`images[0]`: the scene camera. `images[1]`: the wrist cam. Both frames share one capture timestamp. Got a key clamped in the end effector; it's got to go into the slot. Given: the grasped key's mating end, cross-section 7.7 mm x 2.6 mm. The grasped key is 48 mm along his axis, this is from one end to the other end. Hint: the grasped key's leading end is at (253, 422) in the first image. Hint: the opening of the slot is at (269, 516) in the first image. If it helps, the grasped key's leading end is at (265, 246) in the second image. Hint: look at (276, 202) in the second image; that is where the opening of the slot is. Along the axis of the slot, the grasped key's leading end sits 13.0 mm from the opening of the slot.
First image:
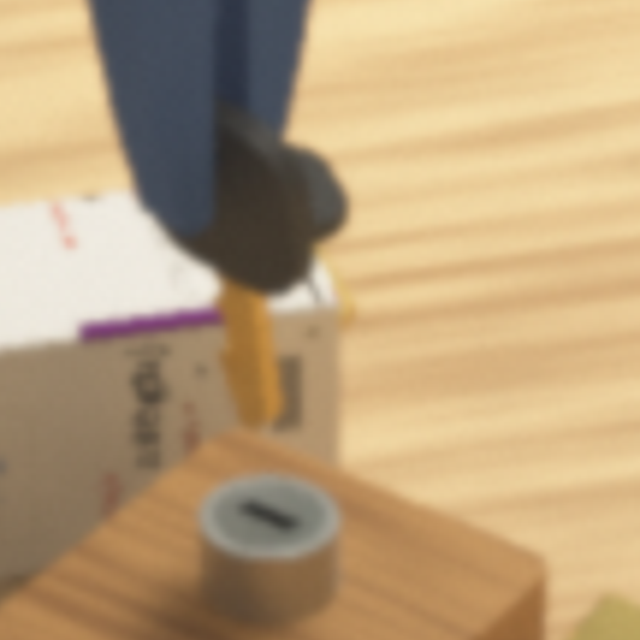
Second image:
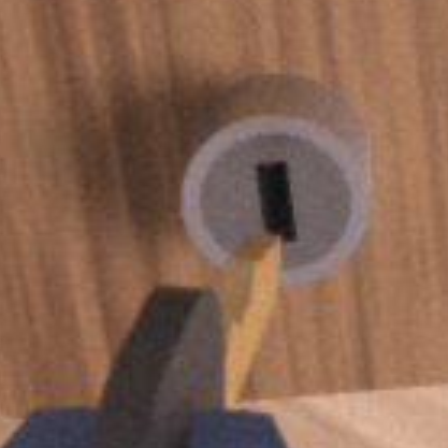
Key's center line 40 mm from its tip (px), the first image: (221, 165)
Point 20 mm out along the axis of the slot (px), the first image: (267, 379)
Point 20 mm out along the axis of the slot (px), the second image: (265, 307)
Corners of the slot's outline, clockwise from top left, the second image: (254, 163), (286, 160), (297, 241), (265, 244)
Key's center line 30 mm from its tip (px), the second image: (183, 437)
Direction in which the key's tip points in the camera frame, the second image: [0.17, -0.46, 0.87]
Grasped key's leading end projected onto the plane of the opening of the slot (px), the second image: (272, 181)
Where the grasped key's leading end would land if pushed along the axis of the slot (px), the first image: (254, 510)

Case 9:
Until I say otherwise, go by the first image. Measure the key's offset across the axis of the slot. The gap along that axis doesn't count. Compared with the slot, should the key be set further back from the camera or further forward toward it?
Further forward

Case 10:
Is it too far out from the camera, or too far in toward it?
Too far out from the camera, 1.2 mm.

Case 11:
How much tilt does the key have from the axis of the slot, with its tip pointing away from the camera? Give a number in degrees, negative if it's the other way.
7

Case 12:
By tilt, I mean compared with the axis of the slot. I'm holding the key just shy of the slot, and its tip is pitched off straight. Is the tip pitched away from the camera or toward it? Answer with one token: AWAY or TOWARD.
AWAY

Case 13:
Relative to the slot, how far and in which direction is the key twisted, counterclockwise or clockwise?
It's twisted 7° clockwise.

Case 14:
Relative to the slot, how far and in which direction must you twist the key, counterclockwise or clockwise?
Twist it 7° counterclockwise.

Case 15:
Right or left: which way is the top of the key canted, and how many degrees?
Left, 5 degrees

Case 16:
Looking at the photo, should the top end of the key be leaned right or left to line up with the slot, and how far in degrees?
Right, 5°

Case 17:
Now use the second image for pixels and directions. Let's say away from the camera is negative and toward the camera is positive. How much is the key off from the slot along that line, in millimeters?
+2.0 mm

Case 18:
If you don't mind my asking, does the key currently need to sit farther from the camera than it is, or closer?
farther
